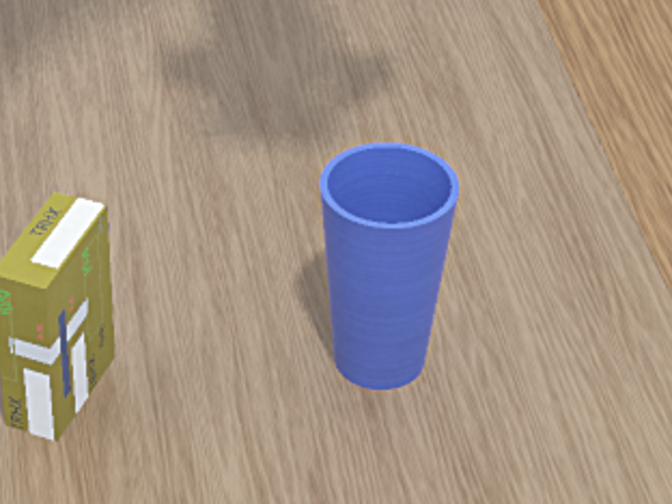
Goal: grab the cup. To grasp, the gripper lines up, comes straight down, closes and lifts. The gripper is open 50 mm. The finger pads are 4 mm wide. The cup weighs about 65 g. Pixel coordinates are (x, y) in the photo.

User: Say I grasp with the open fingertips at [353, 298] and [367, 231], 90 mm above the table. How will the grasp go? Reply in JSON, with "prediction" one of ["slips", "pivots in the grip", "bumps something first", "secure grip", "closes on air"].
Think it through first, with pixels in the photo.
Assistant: Way in: clear.
The fingers overlap it by 23 mm from their tips.
Width at the pads: 6 mm
Once gripped, the pads press on it head-on.
Weight: about 65 g
Center of mass: [384, 276], 31 mm horizontally from the middle of where it's gripped
The pads can hold that.
Answer: {"prediction": "secure grip"}
